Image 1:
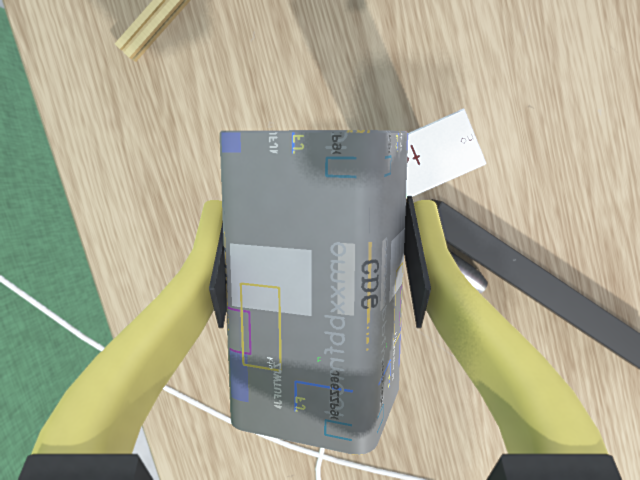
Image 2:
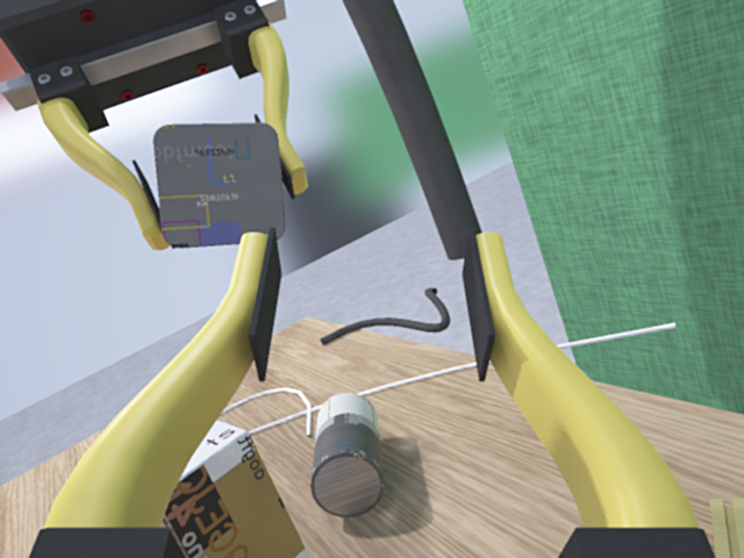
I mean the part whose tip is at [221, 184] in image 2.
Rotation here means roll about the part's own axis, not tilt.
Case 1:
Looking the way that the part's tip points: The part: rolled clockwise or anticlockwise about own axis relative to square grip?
anticlockwise
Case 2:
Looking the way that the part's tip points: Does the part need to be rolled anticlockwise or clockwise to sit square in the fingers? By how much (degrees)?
19 degrees clockwise
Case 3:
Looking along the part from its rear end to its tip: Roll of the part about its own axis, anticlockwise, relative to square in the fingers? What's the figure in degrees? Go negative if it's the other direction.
+19
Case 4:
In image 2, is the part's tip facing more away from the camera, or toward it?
toward
